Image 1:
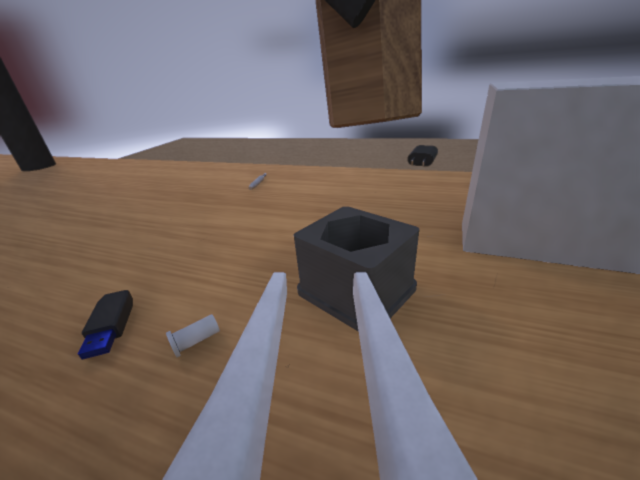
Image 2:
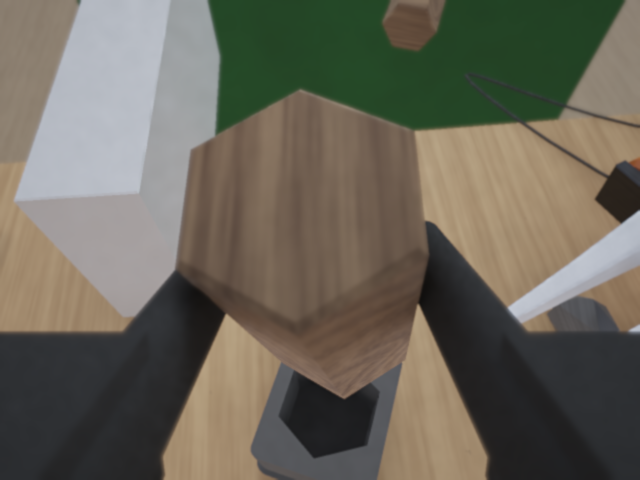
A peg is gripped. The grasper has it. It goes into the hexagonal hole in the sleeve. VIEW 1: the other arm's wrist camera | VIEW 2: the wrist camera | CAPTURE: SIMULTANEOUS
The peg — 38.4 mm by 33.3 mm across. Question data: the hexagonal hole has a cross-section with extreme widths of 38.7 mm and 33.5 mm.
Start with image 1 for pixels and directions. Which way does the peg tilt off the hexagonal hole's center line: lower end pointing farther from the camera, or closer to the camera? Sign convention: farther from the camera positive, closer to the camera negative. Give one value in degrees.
-9
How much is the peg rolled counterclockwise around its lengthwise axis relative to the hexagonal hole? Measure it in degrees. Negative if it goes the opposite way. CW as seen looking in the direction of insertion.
17
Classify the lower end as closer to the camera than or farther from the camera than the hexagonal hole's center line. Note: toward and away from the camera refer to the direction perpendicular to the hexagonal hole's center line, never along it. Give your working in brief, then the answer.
Image 1: lower end at (372, 122), hexagonal hole at (355, 231)
Image 2: lower end at (342, 327), hexagonal hole at (329, 403)
Let g be the gap along the axis, d the offset away from image 1's camera, and s the offset to the right in image 1
s ≈ 7.4 mm
In image 1 it looks 43.9 mm out along the axis: 0.87 g + 0.49 d - 0.01 s = 43.9
In image 2 it looks 2.8 mm across the axis (right is positive): -0.93 d - 0.36 s = 2.8
Solving: g = 53.9 mm, d = -5.9 mm
Answer: closer
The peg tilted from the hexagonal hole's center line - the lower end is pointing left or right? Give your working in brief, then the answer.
Lower end at (372, 122)
30 mm back along its center line: (367, 35)
If it were straight, that would be at (374, 32)
The difference has a component of 7.1 px left
At about 2.82 px/mm, that's 7.1 / 2.82 = 2.5 mm
Its rear end leans asin(2.5 / 30) = 5° that way, so its lower end points right
Answer: right
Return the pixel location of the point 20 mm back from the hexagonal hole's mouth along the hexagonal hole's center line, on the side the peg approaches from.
(355, 195)
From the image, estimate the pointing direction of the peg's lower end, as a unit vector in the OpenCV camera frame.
[0.13, 0.92, 0.36]
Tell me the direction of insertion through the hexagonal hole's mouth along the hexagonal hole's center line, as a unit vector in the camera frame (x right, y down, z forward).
[0.07, 0.86, 0.51]
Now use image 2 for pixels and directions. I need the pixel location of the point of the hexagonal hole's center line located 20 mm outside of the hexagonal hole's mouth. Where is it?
(330, 390)
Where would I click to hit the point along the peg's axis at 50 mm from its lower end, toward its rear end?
(320, 262)
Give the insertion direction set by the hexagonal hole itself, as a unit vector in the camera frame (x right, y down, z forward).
[0.01, 0.53, 0.85]
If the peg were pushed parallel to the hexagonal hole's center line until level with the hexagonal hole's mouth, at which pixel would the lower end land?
(338, 379)
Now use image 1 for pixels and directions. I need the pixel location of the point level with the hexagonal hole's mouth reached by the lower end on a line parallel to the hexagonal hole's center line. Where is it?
(370, 237)
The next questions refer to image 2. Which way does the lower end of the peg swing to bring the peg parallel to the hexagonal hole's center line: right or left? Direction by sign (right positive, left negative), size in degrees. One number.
-7
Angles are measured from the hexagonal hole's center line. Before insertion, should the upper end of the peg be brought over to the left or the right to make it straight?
right
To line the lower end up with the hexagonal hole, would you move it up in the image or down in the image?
down
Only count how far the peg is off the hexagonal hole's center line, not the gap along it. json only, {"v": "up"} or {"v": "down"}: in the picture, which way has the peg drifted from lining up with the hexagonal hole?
{"v": "up"}
